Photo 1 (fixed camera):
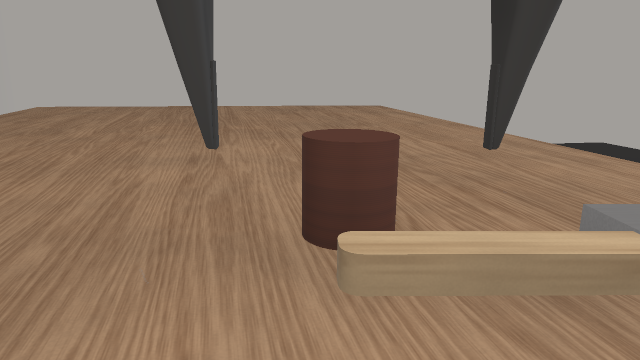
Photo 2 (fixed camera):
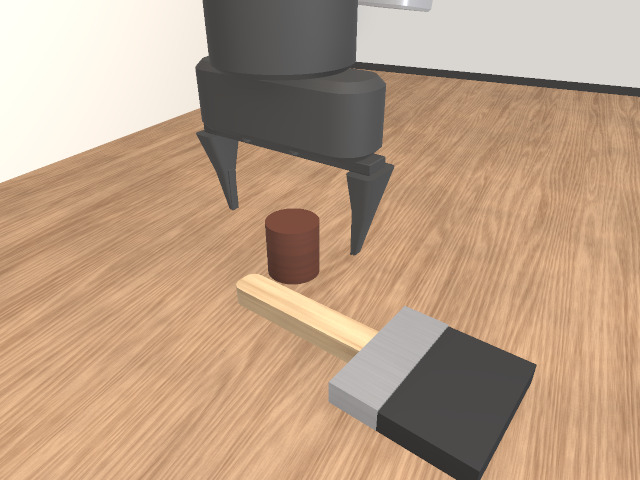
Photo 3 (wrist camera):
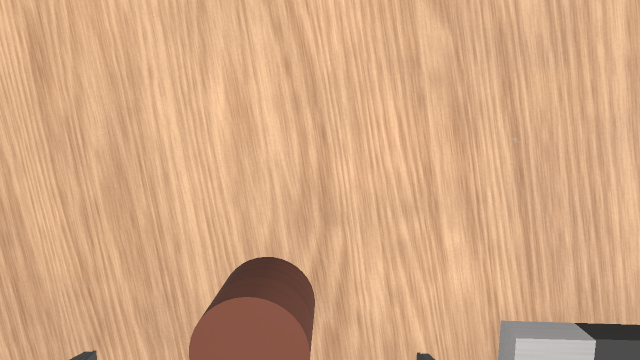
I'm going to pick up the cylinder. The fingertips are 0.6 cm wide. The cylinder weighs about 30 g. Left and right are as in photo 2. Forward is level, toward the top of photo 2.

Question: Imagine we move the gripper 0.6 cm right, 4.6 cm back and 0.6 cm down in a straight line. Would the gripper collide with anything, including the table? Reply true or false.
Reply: false
